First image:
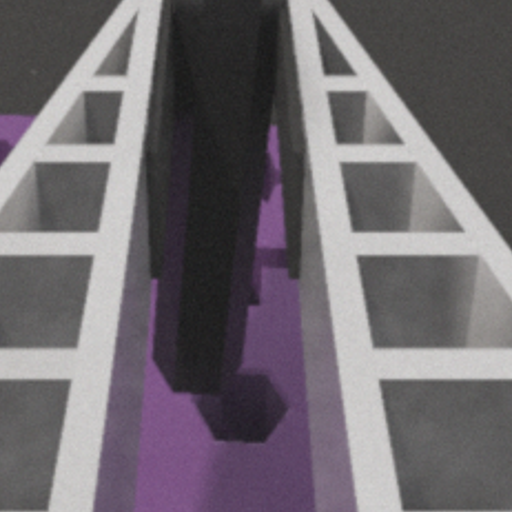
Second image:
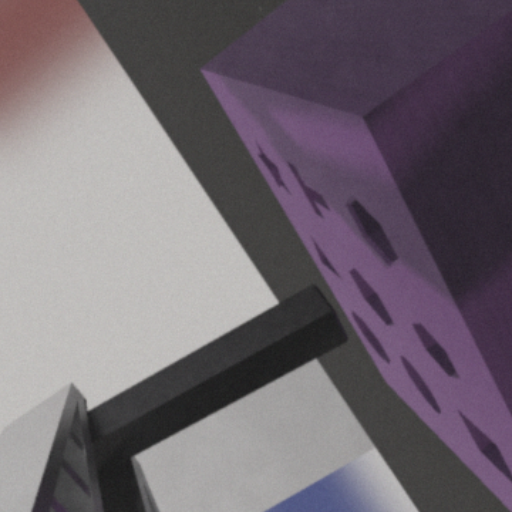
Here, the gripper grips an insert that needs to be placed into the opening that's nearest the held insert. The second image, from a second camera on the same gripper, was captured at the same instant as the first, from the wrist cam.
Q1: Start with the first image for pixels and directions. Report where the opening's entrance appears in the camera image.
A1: [242, 404]

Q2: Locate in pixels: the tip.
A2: [196, 364]

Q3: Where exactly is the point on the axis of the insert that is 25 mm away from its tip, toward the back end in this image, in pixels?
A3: [209, 227]

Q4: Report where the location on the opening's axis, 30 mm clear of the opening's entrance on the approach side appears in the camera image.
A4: [243, 250]

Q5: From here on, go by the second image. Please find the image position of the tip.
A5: [330, 313]

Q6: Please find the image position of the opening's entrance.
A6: [371, 232]

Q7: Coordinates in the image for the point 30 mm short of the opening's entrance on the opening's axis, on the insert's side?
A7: [216, 334]

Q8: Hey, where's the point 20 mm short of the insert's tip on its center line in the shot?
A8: [224, 371]

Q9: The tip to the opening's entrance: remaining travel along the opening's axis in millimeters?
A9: 12.5 mm

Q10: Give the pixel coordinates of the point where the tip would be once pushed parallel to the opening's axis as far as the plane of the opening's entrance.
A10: [399, 269]

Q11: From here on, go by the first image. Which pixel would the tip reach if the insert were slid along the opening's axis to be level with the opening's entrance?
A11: [197, 425]

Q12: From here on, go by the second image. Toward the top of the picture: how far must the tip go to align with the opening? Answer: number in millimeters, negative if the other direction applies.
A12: 7.5

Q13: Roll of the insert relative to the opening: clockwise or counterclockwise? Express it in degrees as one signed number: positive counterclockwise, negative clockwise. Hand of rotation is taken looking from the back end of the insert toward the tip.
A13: 4

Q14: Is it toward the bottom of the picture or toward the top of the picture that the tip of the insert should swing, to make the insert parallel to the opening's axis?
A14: up

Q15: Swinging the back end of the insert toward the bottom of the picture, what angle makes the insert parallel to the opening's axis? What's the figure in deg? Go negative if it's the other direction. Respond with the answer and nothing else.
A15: 4

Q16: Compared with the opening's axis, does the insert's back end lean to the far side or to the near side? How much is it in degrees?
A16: near side, 2°

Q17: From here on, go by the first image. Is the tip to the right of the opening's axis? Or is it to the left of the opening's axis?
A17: left
